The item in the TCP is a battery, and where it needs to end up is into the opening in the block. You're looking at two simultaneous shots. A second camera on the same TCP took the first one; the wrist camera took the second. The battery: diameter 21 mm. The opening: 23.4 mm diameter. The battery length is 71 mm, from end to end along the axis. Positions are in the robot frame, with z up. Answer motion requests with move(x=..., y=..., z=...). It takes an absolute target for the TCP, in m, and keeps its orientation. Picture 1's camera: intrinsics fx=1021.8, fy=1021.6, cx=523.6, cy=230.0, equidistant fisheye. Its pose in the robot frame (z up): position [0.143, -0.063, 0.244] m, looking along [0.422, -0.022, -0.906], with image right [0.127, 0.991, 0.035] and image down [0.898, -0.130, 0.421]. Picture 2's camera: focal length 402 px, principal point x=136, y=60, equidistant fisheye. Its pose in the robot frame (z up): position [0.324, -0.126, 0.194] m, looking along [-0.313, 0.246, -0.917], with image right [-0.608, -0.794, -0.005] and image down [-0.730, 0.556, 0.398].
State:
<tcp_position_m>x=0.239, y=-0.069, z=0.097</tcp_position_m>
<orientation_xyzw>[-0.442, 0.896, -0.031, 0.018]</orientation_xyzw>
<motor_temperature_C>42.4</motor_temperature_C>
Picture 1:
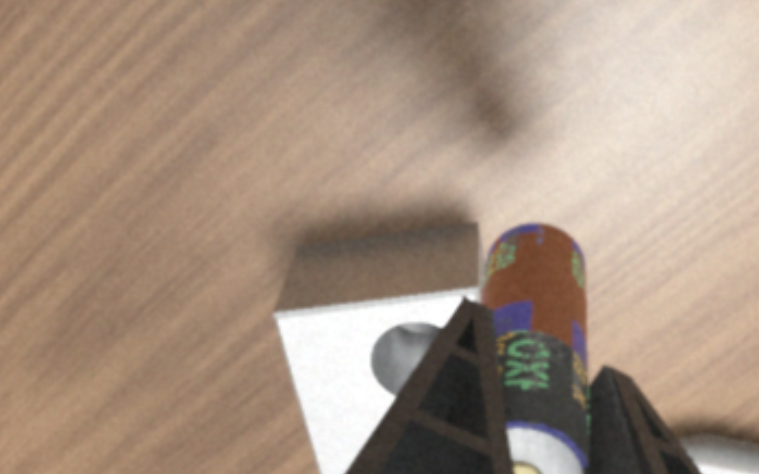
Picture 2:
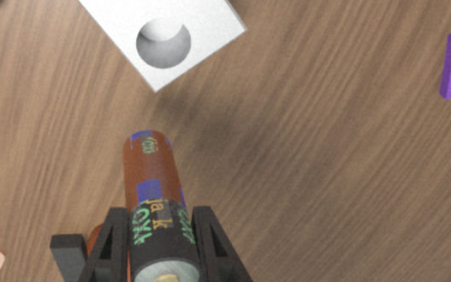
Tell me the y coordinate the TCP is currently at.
-0.069 m
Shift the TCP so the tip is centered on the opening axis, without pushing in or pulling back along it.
move(x=0.269, y=-0.100, z=0.097)
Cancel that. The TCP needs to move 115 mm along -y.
move(x=0.239, y=-0.184, z=0.097)
